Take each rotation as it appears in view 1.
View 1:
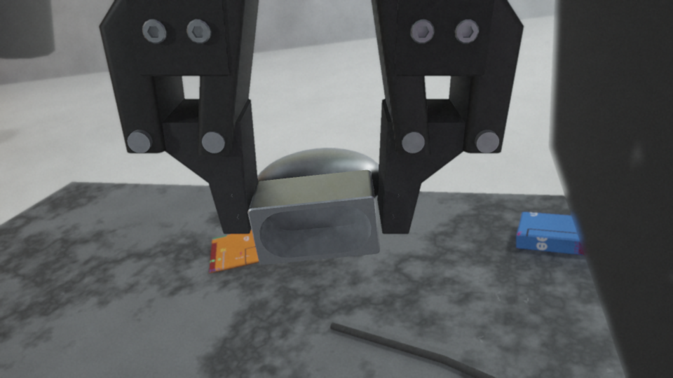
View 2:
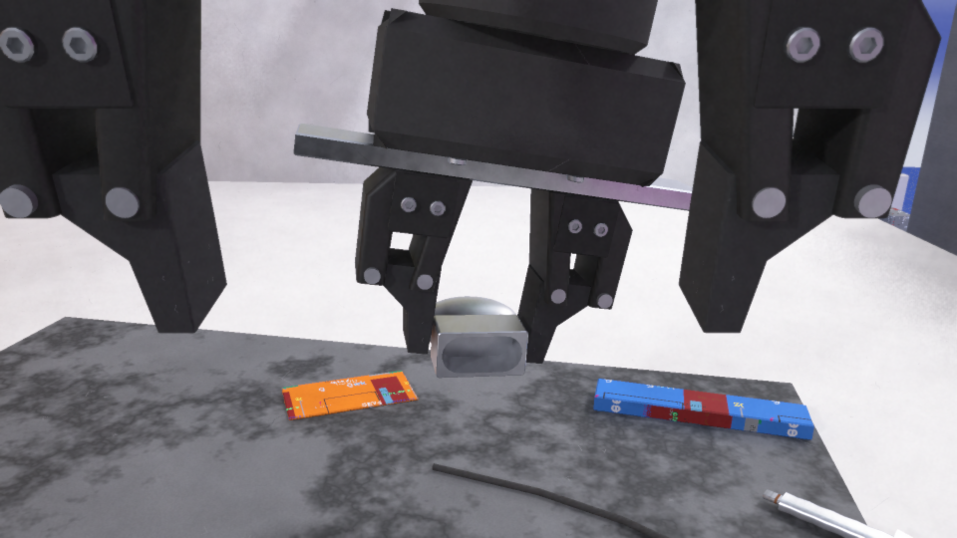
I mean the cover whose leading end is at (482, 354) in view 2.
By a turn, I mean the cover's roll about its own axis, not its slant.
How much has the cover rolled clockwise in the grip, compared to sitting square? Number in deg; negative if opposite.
-6.7

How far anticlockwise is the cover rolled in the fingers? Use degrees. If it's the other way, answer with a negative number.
6.7
